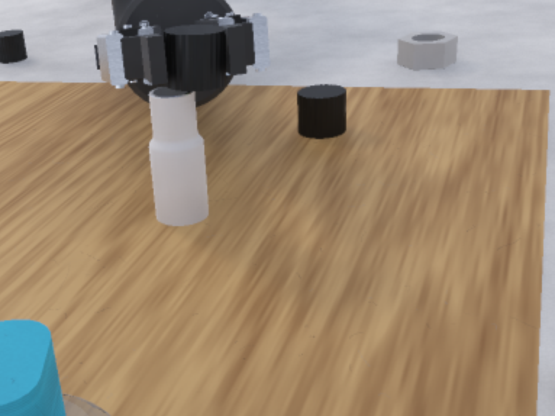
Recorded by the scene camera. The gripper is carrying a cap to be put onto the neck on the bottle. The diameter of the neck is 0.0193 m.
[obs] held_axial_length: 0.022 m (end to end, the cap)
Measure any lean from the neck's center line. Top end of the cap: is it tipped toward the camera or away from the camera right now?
away
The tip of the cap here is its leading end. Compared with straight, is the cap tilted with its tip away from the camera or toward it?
It's tilted with its tip toward the camera.
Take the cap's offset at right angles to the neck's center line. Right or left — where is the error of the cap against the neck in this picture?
Right
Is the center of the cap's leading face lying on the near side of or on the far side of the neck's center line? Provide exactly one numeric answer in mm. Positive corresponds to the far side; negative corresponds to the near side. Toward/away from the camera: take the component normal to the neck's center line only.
1.0
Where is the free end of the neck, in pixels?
(171, 90)
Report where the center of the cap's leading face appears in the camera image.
(195, 84)
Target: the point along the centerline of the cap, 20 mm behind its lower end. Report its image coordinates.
(194, 35)
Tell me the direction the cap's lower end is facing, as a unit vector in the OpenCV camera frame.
[0.05, 0.91, 0.41]
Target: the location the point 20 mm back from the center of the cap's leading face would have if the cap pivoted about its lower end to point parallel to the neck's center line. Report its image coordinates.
(191, 36)
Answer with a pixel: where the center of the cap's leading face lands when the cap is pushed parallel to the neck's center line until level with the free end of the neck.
(195, 87)
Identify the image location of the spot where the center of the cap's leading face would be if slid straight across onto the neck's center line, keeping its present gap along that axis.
(171, 87)
